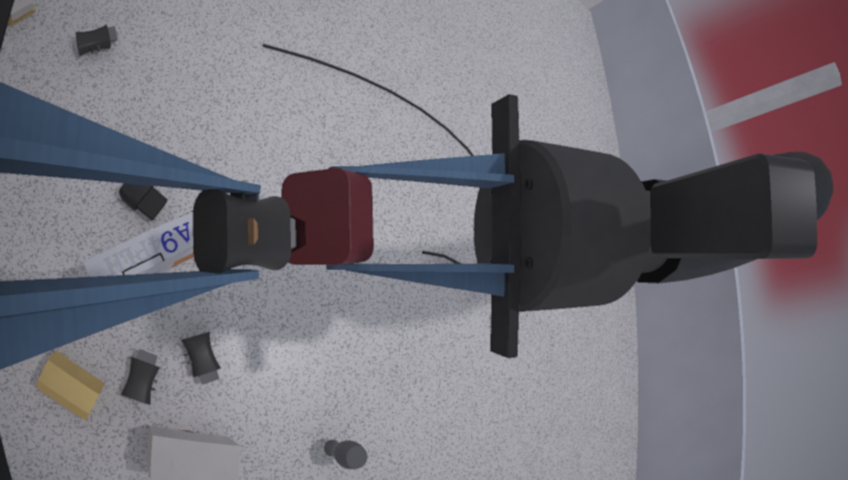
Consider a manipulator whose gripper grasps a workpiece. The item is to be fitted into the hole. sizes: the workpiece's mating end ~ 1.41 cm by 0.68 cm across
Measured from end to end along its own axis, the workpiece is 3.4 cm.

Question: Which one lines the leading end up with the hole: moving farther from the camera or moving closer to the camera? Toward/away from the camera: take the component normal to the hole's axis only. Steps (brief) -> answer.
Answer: Leading end at (287,233), hole at (297,233)
Gap along the axis ≈ 25.4 mm
Pushed straight in, it lands at (328,234)
Its miss has a component of 30.6 px closer to the camera
Scale that way ≈ 2.23 px/mm
Offset = 30.6 / 2.23 = 13.7 mm
=> Farther
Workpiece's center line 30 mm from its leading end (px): (220,232)
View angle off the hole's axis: 35°
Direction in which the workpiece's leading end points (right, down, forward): [0.33, 0.00, 0.94]
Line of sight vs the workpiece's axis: 36°
